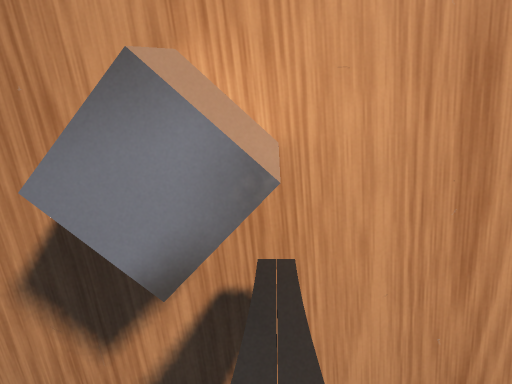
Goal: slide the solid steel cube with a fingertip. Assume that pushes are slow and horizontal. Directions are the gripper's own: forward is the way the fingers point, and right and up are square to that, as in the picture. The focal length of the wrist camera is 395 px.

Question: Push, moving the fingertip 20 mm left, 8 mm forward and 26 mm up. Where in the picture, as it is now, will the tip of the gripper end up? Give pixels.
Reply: (206, 193)

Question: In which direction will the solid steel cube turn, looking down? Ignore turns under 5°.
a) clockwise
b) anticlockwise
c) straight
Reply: c

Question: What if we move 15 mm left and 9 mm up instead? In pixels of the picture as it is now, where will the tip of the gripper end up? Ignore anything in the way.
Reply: (224, 254)

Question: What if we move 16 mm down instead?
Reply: (276, 306)
